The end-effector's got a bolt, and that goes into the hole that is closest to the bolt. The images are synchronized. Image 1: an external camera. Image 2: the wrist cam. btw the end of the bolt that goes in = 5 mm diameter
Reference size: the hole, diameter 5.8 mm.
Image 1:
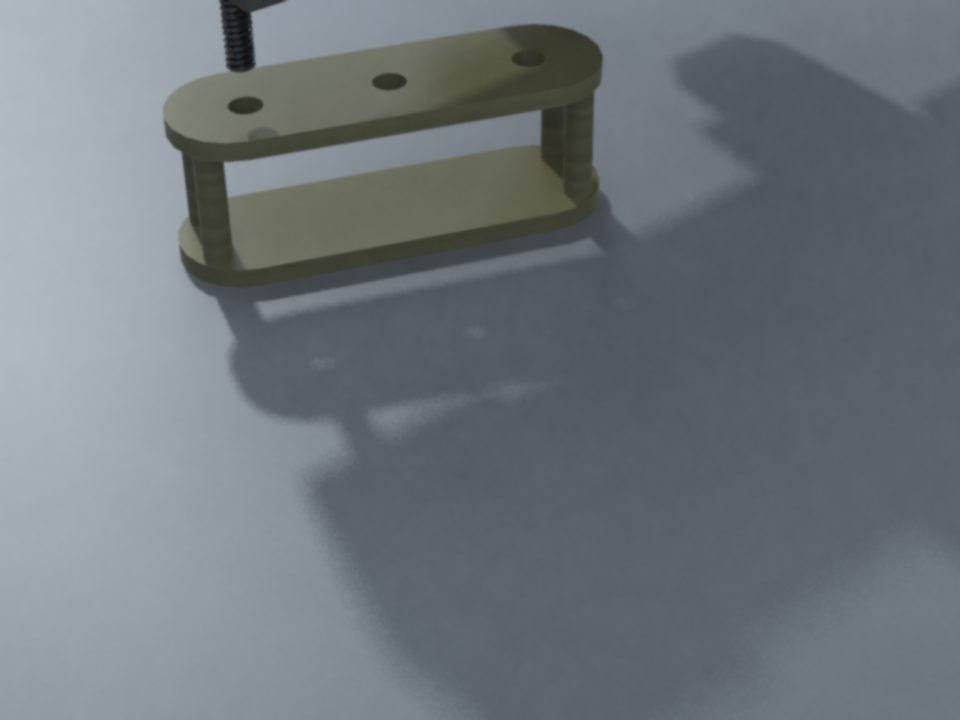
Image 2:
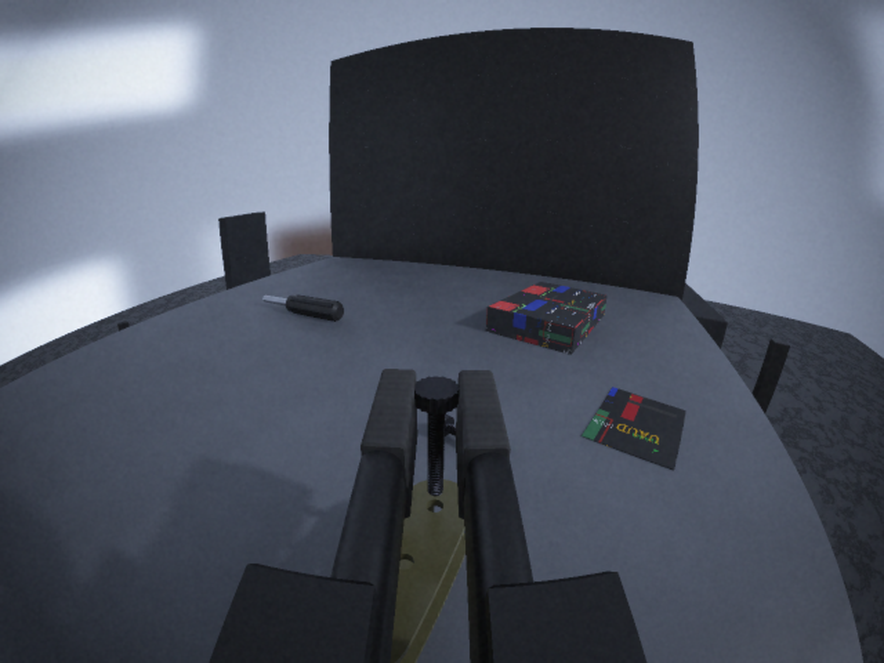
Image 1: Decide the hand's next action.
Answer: It's lined up and straight, so push it straight in.
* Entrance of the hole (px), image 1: (245, 105)
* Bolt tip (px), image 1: (240, 65)
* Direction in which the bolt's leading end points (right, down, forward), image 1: [0.01, 0.80, 0.61]
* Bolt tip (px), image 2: (435, 491)
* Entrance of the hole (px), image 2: (434, 505)
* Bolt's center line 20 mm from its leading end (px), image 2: (435, 444)
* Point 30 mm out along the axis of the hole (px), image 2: (435, 437)
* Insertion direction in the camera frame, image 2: [-0.01, 0.93, 0.37]
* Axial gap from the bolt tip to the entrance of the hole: 7.3 mm
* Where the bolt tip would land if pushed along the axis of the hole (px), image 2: (435, 505)
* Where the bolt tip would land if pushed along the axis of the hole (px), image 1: (244, 105)

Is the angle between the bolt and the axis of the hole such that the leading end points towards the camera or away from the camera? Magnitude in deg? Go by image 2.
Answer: 0°

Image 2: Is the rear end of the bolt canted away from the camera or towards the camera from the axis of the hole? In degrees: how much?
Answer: 0°
